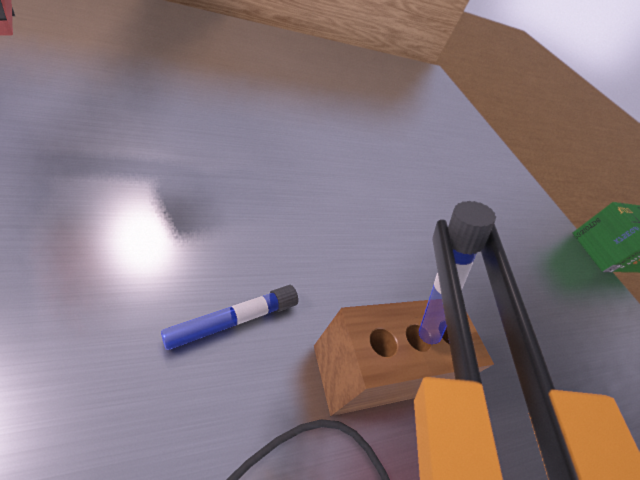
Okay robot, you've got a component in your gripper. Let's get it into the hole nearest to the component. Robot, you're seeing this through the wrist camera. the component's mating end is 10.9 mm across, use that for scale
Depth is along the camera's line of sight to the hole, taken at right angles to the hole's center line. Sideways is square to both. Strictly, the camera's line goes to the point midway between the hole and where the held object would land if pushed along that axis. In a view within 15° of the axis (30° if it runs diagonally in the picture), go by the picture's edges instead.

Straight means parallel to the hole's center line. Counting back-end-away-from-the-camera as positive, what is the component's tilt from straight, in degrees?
-11 degrees
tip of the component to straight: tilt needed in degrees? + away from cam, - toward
-11°
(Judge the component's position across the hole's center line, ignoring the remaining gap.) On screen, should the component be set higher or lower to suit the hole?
higher
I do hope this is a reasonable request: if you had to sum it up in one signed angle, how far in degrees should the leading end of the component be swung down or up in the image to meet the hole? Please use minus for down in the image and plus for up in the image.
+16°
